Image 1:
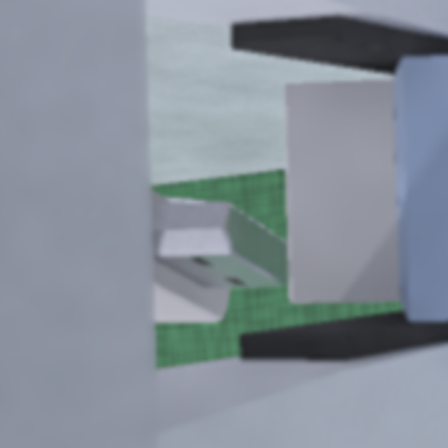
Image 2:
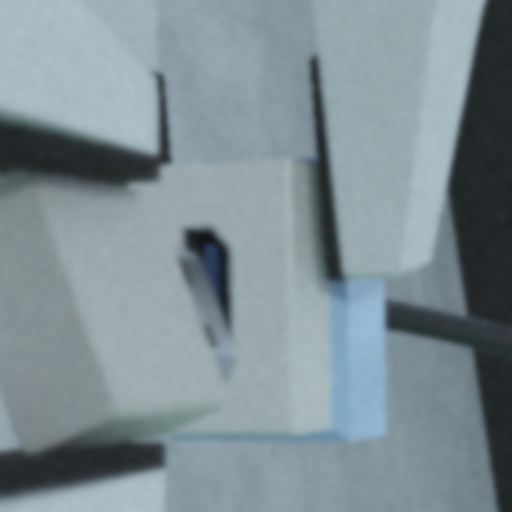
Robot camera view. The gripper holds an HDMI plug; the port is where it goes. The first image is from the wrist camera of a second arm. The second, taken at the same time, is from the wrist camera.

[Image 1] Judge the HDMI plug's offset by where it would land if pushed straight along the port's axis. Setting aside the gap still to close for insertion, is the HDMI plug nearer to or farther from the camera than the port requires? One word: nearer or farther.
farther
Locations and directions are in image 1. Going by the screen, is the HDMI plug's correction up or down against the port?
The correction is up on the screen.
